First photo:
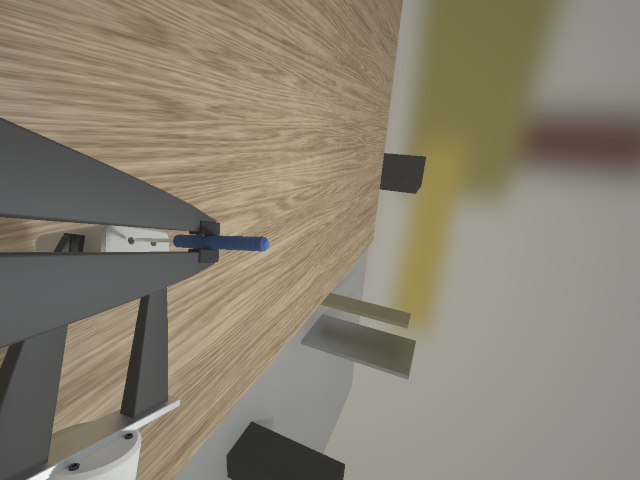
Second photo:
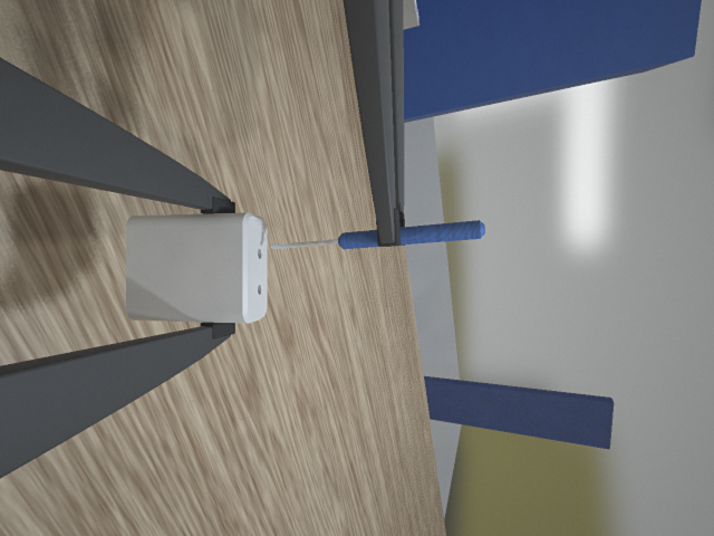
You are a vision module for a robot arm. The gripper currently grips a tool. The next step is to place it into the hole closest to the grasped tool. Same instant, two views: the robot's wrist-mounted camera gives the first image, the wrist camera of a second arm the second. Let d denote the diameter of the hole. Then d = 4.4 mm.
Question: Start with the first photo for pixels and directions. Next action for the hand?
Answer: Swing the tool's tail end 7° up in the image and 5° farther from the camera, pivoting on its tip. Move the tool 2.8 mm farther from the camera. Then slide it straight in.
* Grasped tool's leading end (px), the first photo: x=133, y=239
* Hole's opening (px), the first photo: x=131, y=240
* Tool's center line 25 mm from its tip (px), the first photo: x=163, y=240
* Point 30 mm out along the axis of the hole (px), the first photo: x=170, y=234
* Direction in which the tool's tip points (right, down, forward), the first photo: [-0.93, -0.03, 0.37]
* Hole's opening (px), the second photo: x=260, y=253
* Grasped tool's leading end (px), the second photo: x=269, y=247
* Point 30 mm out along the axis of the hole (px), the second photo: x=323, y=253
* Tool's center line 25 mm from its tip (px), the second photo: x=319, y=243
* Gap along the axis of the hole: 4.6 mm
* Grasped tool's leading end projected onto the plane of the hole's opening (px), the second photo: x=260, y=247
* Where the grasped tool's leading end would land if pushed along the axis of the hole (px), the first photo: x=127, y=240
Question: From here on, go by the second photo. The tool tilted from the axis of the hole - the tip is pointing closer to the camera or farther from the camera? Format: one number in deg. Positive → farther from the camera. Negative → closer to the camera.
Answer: 8
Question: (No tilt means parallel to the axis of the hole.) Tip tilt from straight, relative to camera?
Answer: 8° away from the camera.
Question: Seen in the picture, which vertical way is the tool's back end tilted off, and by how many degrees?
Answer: Up, 4°
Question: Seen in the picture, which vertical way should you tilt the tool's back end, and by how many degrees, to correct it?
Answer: Down, 4°
